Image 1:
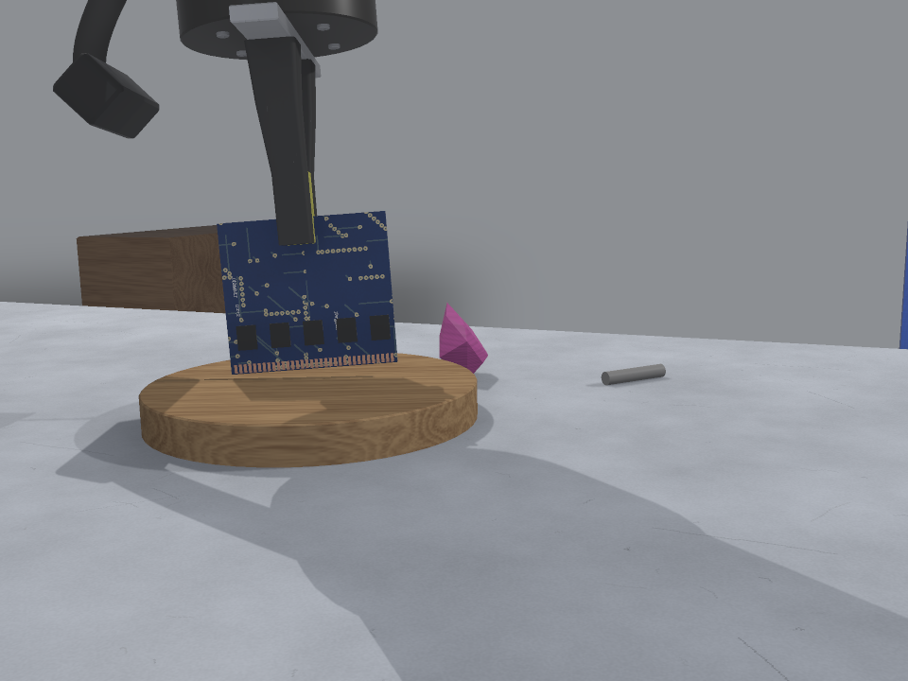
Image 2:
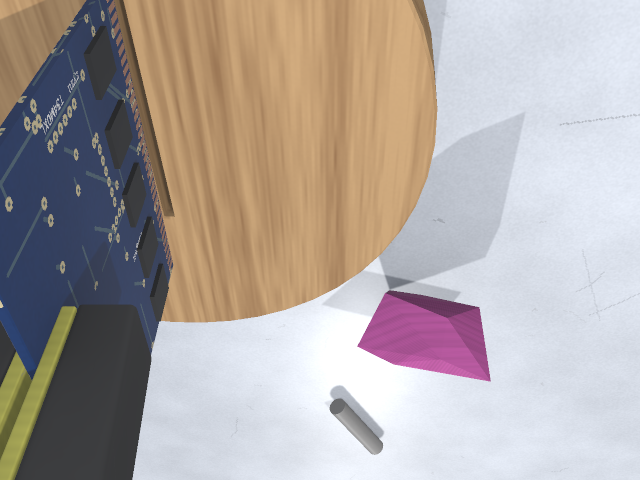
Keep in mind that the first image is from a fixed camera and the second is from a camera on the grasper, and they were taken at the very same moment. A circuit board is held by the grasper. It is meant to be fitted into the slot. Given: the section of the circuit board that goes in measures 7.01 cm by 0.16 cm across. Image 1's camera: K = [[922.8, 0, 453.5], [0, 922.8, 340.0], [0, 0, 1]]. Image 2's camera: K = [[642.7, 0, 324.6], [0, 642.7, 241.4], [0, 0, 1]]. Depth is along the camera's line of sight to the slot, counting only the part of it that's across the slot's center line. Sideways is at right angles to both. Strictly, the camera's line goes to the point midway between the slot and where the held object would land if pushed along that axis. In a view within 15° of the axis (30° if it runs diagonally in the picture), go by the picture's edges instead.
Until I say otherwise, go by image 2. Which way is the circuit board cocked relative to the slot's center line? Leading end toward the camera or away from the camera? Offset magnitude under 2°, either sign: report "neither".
away
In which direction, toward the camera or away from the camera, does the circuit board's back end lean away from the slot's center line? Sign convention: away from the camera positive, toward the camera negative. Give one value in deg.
-5
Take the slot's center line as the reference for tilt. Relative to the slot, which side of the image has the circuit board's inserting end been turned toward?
Left
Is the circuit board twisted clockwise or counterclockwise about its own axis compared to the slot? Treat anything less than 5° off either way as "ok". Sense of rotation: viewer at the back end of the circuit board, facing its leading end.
ok
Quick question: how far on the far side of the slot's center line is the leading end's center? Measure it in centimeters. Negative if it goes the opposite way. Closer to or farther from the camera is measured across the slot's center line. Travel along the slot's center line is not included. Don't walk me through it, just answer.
0.97
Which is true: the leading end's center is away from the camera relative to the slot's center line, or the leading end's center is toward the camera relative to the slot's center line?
away
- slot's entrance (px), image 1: (288, 378)
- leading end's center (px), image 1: (315, 368)
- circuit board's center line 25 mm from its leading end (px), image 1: (309, 309)
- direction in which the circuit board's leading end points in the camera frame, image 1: [0.08, 0.99, 0.09]
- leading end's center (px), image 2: (143, 146)
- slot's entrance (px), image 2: (138, 90)
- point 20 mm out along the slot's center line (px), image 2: (107, 150)
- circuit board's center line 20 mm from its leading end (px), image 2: (121, 206)
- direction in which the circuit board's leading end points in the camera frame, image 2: [0.00, -0.68, 0.74]
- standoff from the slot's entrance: 0.41 cm
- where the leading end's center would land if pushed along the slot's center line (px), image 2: (148, 135)
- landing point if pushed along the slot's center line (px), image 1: (315, 377)
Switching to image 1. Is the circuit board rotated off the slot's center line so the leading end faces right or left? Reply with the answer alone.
right
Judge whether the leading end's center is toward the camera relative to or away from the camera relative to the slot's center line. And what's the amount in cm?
0.20 cm toward
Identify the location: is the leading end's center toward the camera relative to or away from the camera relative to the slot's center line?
toward
